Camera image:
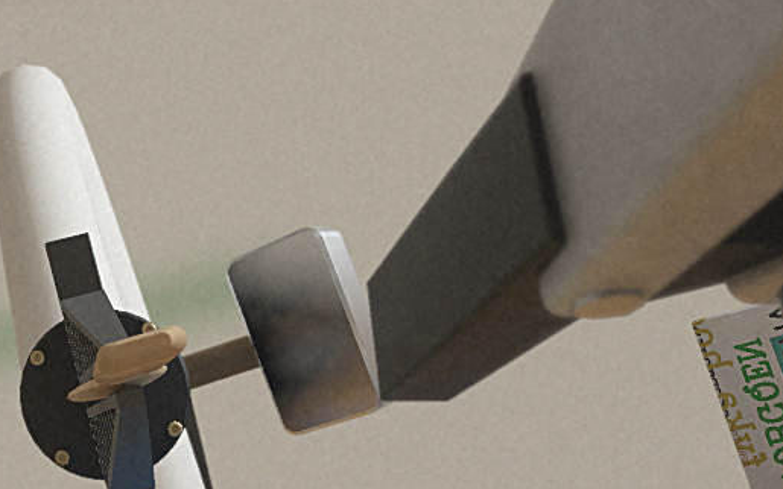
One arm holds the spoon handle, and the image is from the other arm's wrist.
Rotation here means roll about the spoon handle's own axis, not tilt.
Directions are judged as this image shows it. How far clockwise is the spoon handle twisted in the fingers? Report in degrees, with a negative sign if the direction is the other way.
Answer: -2.4
